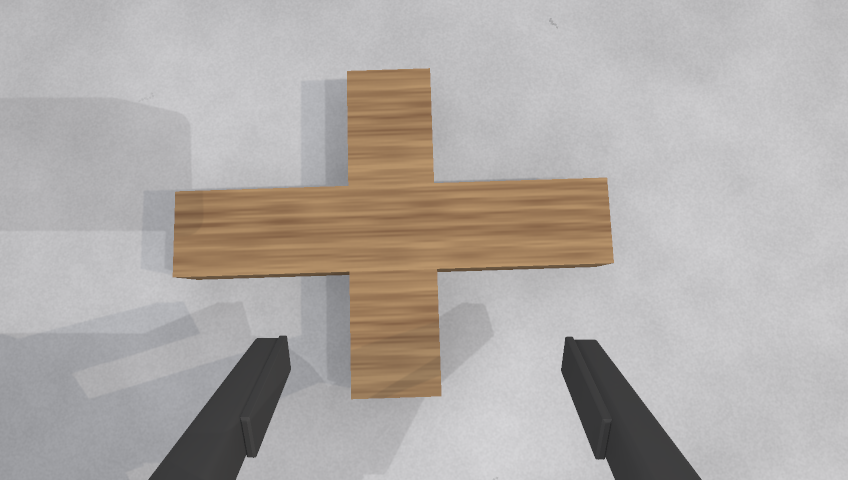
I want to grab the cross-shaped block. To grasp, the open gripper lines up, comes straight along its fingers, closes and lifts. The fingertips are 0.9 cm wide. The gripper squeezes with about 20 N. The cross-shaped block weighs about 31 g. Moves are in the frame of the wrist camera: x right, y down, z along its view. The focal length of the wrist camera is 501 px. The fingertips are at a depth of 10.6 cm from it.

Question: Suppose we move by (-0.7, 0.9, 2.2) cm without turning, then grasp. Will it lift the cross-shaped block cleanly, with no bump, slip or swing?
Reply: Yes.
